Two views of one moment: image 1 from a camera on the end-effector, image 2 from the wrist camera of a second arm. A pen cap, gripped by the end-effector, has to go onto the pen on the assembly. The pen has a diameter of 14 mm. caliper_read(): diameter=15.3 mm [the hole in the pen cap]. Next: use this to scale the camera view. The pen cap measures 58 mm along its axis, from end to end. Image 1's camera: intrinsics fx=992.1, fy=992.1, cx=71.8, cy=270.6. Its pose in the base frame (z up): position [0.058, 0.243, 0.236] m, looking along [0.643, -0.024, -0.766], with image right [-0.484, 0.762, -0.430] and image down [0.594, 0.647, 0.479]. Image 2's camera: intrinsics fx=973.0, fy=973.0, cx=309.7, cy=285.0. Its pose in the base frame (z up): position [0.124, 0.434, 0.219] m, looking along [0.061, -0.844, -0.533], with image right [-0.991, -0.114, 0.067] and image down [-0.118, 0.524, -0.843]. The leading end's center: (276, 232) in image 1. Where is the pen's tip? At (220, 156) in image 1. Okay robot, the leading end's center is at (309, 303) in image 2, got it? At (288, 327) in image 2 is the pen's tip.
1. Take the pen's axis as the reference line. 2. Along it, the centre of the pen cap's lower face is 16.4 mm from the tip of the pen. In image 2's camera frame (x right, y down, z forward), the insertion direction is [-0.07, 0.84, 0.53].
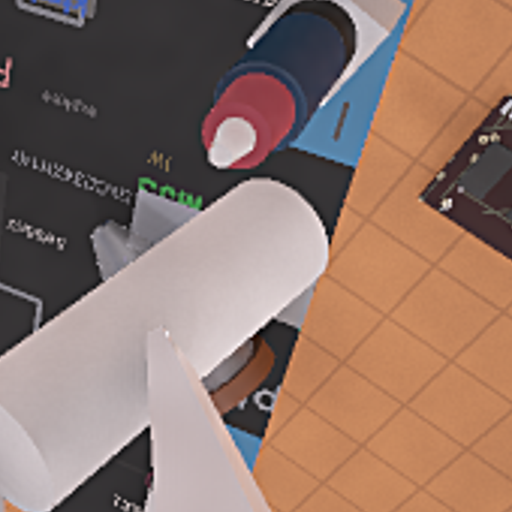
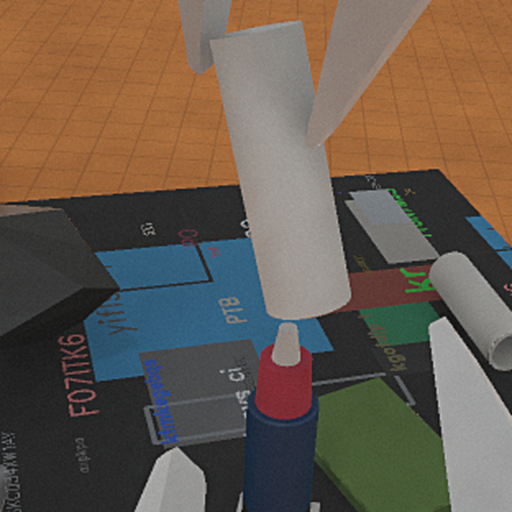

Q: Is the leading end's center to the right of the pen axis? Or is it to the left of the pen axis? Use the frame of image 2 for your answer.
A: Right
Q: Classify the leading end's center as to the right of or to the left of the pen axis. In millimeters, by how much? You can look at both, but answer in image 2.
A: 4 mm right
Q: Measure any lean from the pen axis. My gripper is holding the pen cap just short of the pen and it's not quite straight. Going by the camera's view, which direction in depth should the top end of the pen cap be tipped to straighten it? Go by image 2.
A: Toward the camera
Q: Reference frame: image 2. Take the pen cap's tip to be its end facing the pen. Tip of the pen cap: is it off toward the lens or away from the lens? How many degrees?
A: Toward the lens, 13.5°
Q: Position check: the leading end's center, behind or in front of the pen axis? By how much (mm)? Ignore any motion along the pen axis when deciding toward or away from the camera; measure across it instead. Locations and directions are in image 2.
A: 14 mm in front
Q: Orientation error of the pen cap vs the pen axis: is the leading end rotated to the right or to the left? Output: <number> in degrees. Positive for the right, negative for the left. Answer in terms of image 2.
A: 14.6
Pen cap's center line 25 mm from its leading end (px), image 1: (172, 315)
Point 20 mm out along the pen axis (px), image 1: (179, 207)
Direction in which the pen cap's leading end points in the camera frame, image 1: [0.69, -0.48, 0.54]
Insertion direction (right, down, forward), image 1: [0.43, -0.48, 0.77]
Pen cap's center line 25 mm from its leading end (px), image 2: (287, 191)
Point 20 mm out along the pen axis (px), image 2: (293, 254)
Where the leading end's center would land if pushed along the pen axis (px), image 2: (304, 364)
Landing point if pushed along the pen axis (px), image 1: (303, 188)
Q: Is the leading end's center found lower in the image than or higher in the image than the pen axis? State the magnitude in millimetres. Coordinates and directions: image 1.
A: 3 mm lower
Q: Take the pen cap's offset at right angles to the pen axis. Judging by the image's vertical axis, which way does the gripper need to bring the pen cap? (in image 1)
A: Up
